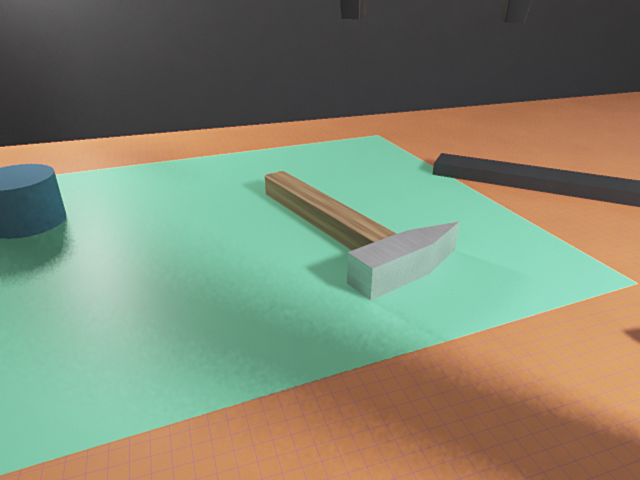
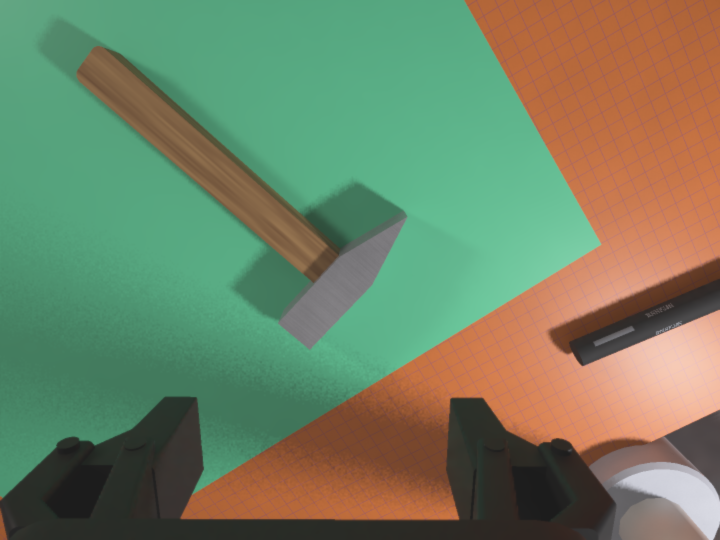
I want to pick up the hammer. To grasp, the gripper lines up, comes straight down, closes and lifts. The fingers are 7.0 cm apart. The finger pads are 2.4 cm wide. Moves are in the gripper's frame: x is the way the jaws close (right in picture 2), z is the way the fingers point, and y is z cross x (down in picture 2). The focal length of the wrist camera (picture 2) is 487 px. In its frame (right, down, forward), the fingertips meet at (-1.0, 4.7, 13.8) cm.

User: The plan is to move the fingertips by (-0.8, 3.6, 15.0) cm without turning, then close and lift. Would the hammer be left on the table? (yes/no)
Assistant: yes
